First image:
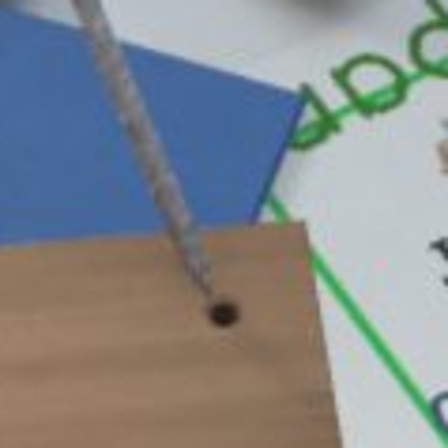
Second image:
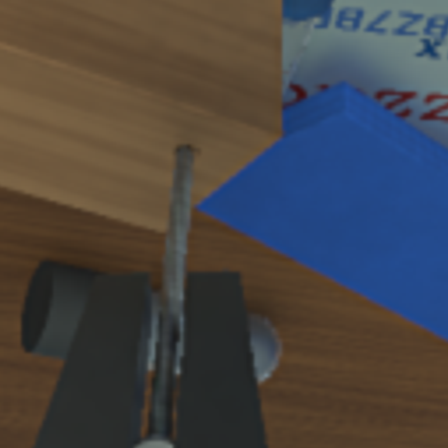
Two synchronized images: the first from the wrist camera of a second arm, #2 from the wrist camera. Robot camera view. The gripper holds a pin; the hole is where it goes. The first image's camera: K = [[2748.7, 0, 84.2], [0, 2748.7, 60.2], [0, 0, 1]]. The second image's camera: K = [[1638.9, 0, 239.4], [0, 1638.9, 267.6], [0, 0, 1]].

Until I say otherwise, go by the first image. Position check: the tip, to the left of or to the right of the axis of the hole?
left

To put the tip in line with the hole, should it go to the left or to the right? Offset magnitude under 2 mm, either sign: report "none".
none

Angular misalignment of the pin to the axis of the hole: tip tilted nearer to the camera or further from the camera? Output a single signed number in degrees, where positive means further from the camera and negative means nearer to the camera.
-28

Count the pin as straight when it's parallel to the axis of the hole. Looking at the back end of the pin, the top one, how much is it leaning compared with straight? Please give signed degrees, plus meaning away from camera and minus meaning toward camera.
+28°

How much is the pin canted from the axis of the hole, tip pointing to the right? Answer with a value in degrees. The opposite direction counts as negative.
21

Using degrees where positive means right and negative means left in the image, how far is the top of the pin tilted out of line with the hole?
-21°

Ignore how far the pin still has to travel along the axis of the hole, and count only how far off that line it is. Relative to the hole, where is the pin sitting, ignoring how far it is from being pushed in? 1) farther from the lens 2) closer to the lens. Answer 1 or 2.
1

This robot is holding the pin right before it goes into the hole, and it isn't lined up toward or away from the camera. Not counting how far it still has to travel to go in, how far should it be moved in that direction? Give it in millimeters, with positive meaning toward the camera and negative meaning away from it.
+1.6 mm
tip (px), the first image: (209, 295)
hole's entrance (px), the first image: (224, 311)
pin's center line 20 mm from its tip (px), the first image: (134, 116)
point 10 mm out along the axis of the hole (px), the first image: (225, 253)
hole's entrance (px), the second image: (186, 152)
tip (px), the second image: (185, 146)
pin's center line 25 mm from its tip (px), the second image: (177, 232)
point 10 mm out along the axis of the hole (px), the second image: (184, 217)
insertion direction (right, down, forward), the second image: [0.01, -0.90, 0.45]
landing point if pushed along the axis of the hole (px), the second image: (185, 144)
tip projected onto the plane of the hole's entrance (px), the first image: (209, 297)

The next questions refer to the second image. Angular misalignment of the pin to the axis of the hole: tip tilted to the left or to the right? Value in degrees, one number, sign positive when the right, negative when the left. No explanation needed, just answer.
1

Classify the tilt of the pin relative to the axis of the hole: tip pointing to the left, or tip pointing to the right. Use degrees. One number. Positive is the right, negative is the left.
1
